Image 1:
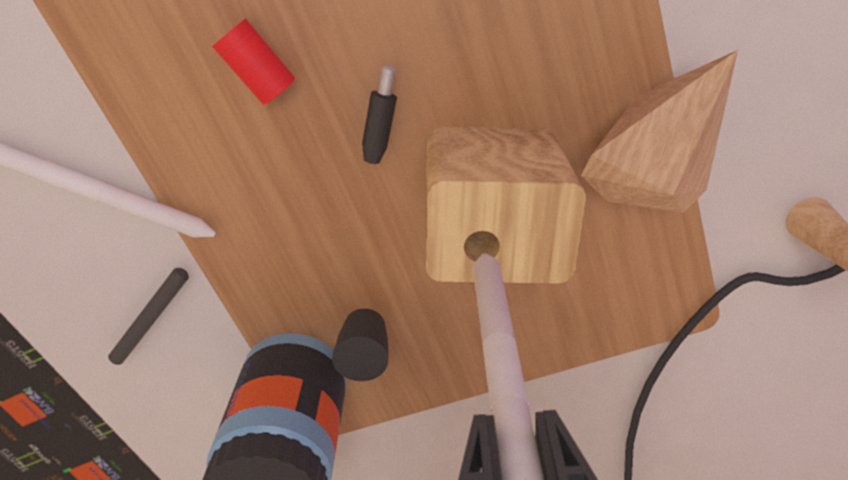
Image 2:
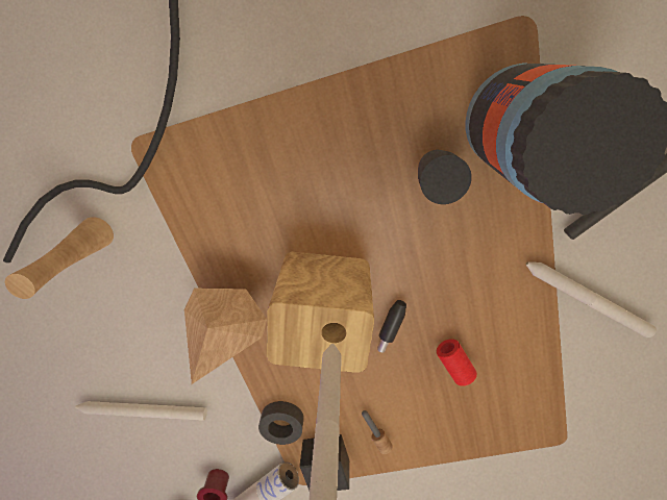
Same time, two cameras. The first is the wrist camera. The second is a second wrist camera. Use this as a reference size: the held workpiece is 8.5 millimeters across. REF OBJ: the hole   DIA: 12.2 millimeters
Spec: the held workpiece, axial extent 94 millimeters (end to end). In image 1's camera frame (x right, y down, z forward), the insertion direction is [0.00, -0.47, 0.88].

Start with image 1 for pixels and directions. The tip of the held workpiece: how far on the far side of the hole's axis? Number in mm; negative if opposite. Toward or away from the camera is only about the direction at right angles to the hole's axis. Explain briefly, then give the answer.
Image 1: tip at (484, 256), hole at (481, 246)
Image 2: tip at (332, 345), hole at (333, 333)
Let g be the gap along the axis, d the offset away from image 1's camera, and s the offset to the right in image 1
s ≈ 0.4 mm
In image 1 it looks 3.1 mm out along the axis: 0.49 g + 0.87 d = 3.1
In image 2 it looks 5.7 mm out along the axis: 0.6 g - 0.79 d + 0.12 s = 5.7
Solving: g = 8.1 mm, d = -1.0 mm
So: -1.0
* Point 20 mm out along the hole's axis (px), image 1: (486, 277)
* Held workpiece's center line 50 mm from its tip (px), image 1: (500, 352)
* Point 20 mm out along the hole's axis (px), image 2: (332, 360)
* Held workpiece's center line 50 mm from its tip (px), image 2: (326, 434)
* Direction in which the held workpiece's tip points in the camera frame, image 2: [0.04, -0.43, 0.90]
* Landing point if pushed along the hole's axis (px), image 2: (333, 334)
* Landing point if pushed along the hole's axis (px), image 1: (482, 244)
